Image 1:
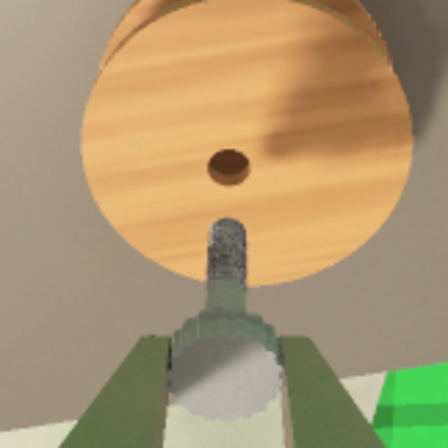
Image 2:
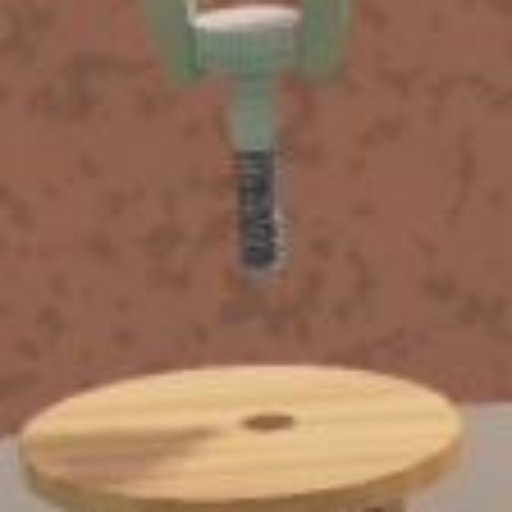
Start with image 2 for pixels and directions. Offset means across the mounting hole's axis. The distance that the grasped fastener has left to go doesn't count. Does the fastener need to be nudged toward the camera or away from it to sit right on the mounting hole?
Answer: Away from it
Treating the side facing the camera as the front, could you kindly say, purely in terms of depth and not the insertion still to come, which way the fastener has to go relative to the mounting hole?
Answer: Toward the back
